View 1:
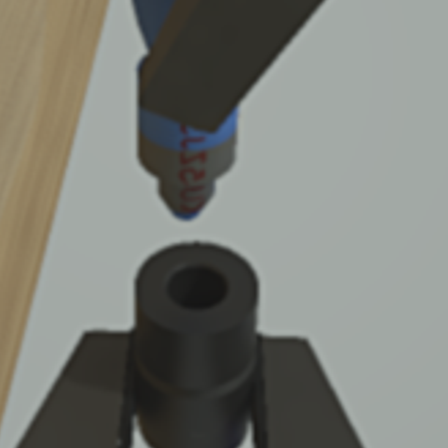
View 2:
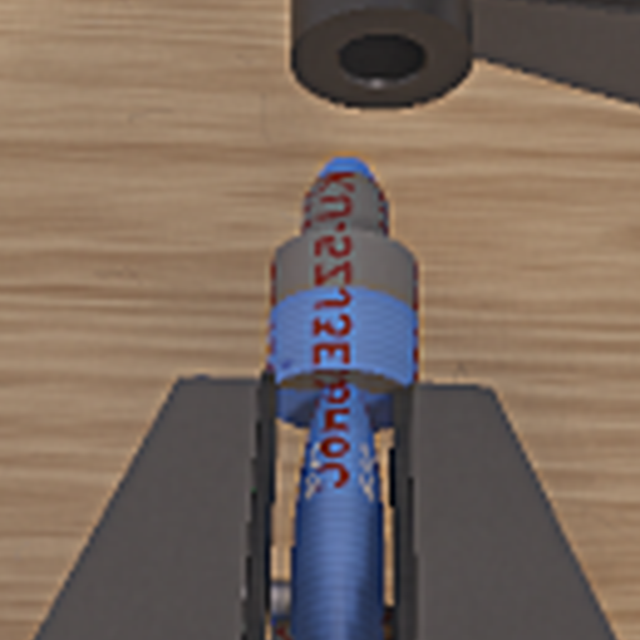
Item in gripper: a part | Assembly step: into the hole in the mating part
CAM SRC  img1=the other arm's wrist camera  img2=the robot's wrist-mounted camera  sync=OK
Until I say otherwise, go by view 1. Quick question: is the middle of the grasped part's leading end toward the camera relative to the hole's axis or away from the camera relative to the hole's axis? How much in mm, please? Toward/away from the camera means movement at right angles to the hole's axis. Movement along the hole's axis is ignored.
2.7 mm away

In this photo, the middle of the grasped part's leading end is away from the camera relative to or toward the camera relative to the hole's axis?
Away
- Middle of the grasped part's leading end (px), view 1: (185, 211)
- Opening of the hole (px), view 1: (196, 285)
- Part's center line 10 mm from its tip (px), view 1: (186, 136)
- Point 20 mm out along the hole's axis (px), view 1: (200, 142)
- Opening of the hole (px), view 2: (381, 60)
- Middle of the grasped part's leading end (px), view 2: (346, 168)
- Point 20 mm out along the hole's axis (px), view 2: (388, 306)
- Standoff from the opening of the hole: 8.3 mm
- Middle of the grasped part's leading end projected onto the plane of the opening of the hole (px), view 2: (345, 71)
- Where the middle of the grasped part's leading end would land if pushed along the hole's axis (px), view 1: (184, 267)

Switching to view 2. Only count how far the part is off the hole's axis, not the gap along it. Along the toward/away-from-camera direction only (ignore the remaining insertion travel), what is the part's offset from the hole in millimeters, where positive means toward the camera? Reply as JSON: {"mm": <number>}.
{"mm": -1.3}

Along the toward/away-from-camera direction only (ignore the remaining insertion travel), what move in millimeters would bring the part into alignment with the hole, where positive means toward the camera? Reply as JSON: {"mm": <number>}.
{"mm": 1.3}
